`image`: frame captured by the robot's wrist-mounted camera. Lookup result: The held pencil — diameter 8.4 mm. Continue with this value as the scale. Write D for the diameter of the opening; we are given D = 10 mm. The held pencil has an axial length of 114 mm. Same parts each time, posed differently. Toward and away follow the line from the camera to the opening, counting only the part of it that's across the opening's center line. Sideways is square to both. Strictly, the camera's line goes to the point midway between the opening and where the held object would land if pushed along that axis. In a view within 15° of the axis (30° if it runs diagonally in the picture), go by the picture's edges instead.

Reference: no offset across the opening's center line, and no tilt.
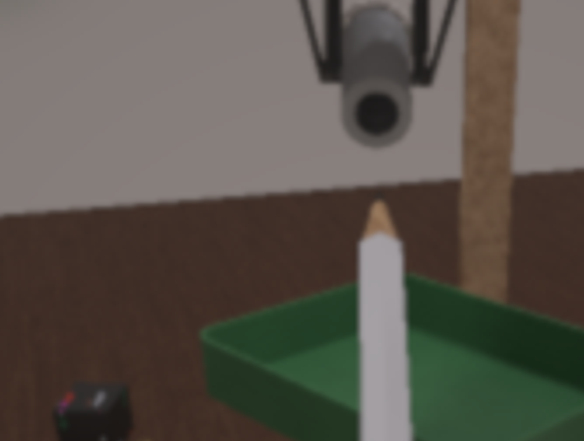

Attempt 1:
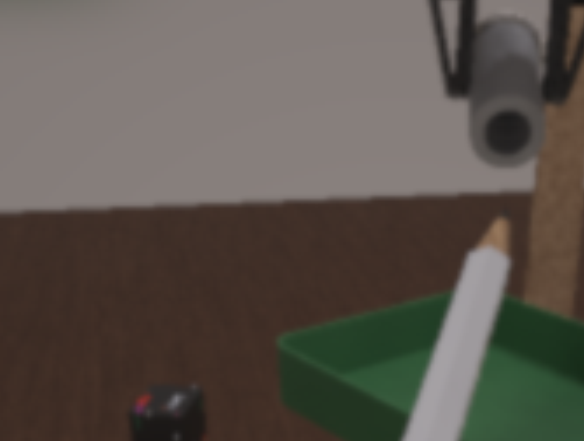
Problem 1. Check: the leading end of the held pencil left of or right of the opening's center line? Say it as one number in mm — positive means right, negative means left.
-1

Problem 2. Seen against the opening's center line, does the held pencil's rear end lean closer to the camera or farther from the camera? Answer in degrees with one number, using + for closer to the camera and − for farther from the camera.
+3

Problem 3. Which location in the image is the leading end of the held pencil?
[506, 211]

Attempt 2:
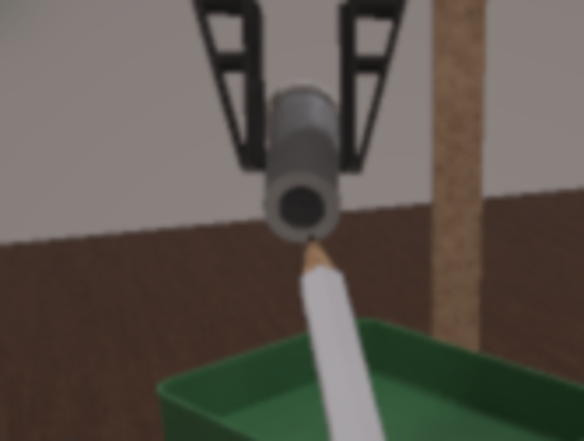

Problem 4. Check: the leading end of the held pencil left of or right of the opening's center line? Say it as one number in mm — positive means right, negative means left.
+2

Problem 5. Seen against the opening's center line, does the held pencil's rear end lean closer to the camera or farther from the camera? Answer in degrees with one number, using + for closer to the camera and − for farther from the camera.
+5

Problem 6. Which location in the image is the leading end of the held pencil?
[310, 235]

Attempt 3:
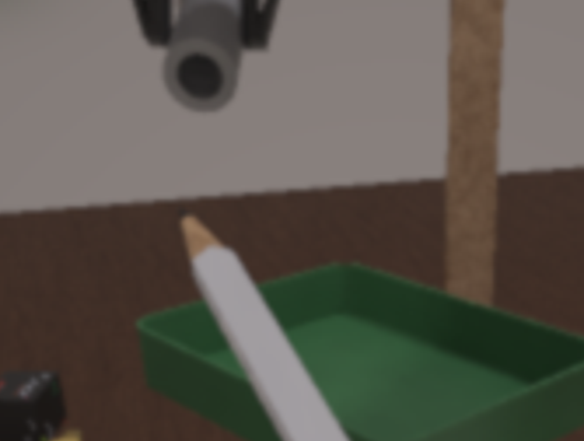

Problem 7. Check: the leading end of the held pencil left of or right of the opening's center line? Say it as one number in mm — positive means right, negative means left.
+2

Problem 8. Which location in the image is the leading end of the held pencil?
[180, 208]

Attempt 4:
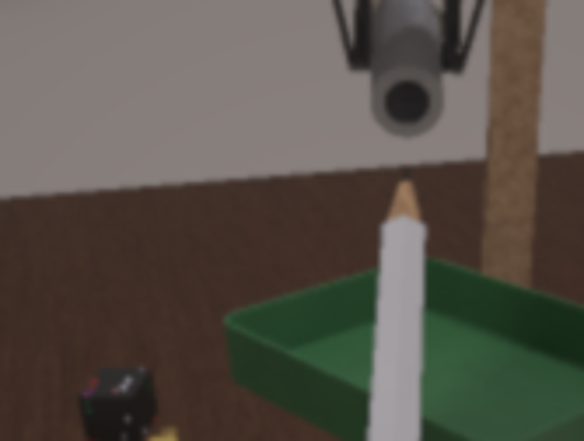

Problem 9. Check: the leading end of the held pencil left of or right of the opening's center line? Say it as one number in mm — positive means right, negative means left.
0

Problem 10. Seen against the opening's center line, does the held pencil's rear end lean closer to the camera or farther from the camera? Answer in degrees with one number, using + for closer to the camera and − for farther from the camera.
-2

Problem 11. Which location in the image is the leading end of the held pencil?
[406, 171]

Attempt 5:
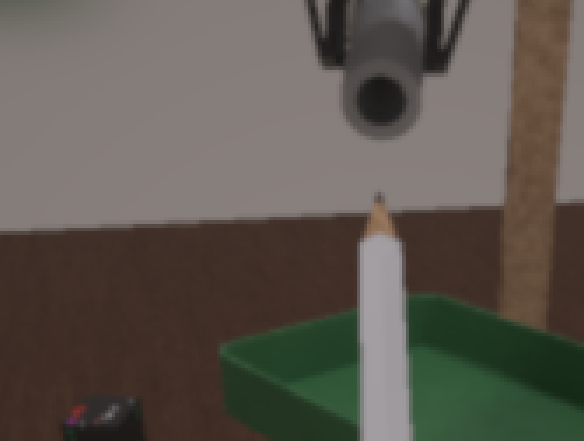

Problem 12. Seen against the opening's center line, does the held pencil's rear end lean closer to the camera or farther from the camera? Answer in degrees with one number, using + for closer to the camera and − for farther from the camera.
-1

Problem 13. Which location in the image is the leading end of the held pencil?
[379, 193]

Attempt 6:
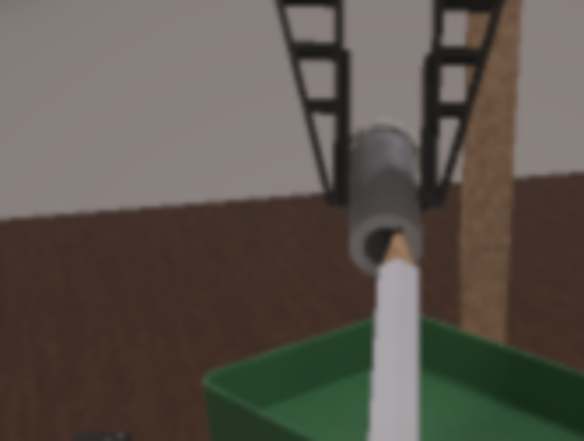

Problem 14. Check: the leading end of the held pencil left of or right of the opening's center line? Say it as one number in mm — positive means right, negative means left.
+3

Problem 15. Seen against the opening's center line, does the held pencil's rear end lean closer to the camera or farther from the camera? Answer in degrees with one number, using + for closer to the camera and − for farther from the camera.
+5

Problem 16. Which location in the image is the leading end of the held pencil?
[400, 227]

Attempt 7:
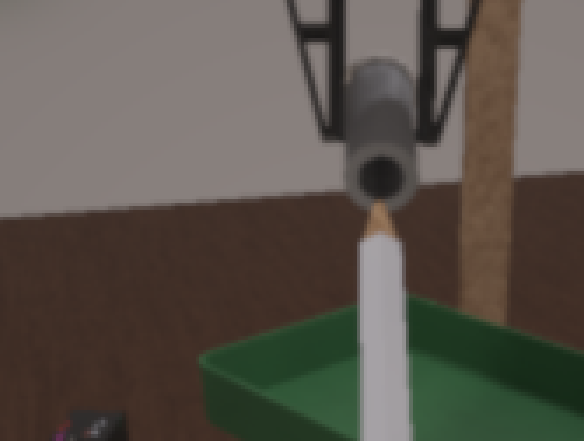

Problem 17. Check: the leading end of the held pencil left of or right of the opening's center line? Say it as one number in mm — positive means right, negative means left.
-1

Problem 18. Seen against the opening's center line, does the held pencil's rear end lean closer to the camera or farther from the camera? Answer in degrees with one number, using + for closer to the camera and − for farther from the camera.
0

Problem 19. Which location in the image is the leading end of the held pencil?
[379, 193]
